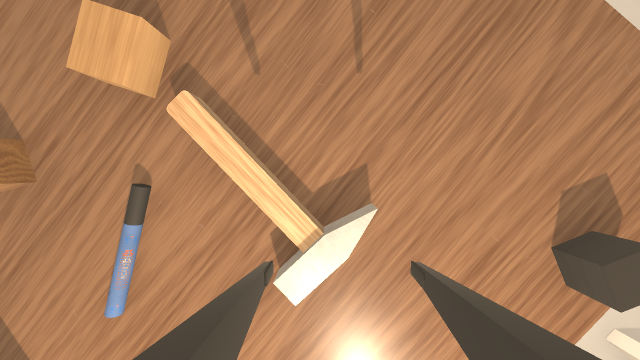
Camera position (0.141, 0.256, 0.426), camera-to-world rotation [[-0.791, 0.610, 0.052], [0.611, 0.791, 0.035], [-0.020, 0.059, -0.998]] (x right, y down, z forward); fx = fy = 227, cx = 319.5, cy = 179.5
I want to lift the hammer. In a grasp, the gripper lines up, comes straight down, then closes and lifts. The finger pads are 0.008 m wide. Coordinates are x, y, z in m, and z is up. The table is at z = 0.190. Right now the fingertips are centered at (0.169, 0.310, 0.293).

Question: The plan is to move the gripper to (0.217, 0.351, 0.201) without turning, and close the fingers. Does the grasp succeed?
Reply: No

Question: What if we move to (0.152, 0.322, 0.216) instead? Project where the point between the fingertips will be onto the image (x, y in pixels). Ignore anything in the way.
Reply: (358, 229)

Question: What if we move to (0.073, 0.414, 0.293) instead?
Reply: (577, 307)

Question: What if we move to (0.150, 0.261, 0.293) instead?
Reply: (317, 182)

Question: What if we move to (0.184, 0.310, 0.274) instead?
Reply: (323, 266)

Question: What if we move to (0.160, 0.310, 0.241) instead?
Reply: (345, 232)

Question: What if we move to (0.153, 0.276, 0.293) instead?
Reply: (328, 206)

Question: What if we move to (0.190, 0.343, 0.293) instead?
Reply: (347, 329)

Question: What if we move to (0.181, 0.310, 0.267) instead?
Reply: (326, 260)
